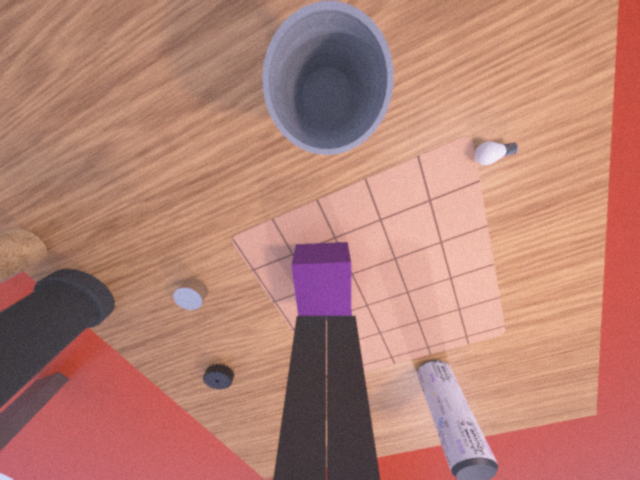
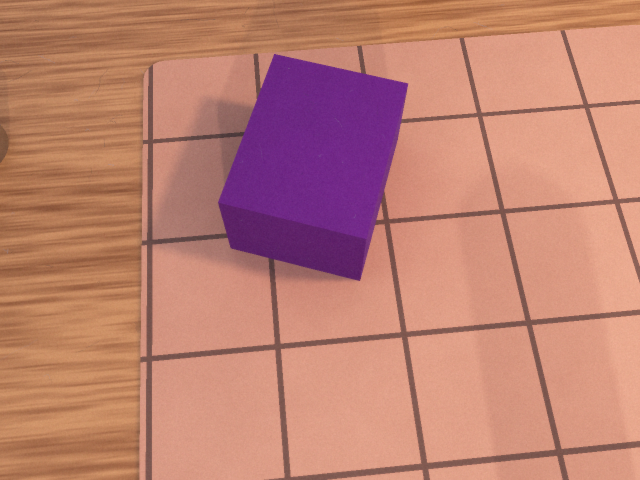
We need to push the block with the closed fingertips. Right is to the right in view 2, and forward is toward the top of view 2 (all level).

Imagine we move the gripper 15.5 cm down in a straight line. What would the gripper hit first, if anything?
Nothing
